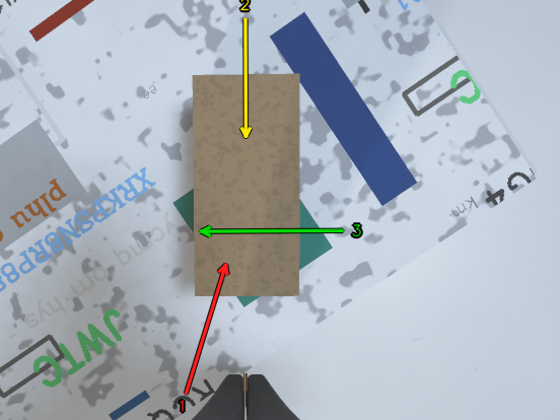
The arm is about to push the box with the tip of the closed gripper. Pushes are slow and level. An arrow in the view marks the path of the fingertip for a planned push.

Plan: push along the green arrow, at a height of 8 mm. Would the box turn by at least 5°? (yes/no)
yes
